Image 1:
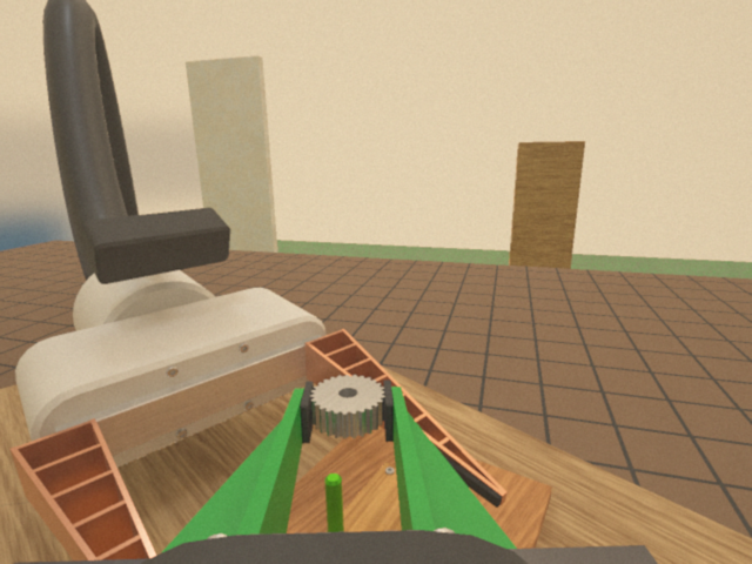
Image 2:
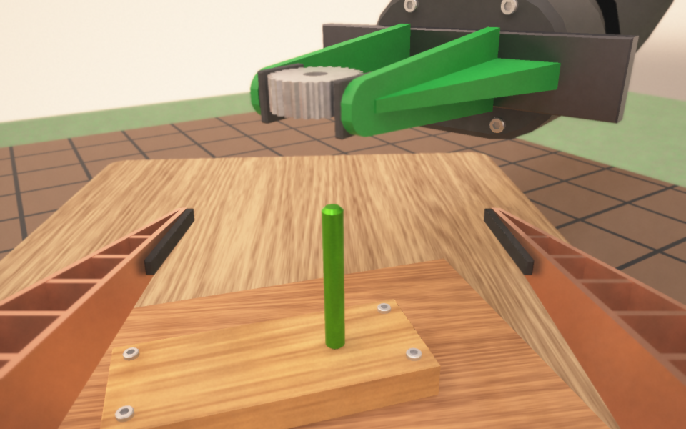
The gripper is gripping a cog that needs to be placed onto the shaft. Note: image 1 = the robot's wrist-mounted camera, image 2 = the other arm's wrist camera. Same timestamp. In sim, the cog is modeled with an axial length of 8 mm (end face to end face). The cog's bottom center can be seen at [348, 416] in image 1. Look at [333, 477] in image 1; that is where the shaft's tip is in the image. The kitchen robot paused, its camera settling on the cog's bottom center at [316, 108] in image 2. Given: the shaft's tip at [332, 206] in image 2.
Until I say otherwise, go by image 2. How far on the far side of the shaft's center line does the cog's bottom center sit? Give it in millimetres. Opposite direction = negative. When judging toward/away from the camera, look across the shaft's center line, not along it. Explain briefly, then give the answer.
Image 2: bottom at [316, 108], shaft at [332, 206]
Image 1: bottom at [348, 416], shaft at [333, 477]
Let g be the gap along the axis, d the offset away from image 2's camera, and s the offset to the right in image 2
s ≈ -3.2 mm
In image 2 it looks 23.9 mm out along the axis: 0.92 g + 0.39 d + 0.01 s = 23.9
In image 1 it looks 16.7 mm out along the axis: 0.76 g - 0.52 d - 0.39 s = 16.7
Solving: g = 23.8 mm, d = 5.1 mm
=> 5.1

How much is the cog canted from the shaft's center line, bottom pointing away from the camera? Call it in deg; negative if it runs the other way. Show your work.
If it were straight, the cog would be seen about 77° from end-on
It's seen about 77° from end-on
Its top leans 77 - 77 = 0°
=> 0

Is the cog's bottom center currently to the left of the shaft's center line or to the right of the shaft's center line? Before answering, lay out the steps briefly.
Bottom at [316, 108], shaft at [332, 206]
Gap along the axis ≈ 23.8 mm
Pushed straight on, it lands at [319, 199]
Its miss has a component of 12.5 px to the left
Scale that way ≈ 3.91 px/mm
Offset = 12.5 / 3.91 = 3.2 mm
=> Left

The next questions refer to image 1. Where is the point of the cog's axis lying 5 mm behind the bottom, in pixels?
[348, 401]

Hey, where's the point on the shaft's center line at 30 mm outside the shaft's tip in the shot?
[329, 395]

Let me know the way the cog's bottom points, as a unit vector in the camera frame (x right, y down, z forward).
[0.00, 0.96, 0.28]

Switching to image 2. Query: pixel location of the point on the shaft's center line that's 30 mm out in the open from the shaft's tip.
[329, 85]

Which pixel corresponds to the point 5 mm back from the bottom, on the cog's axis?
[316, 87]

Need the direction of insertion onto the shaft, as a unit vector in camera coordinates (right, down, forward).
[0.01, 0.91, 0.41]

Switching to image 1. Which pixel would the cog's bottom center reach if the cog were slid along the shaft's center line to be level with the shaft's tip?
[351, 480]

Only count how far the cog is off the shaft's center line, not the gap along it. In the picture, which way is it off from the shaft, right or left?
right

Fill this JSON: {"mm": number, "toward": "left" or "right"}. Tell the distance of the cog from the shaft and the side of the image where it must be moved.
{"mm": 5.7, "toward": "left"}
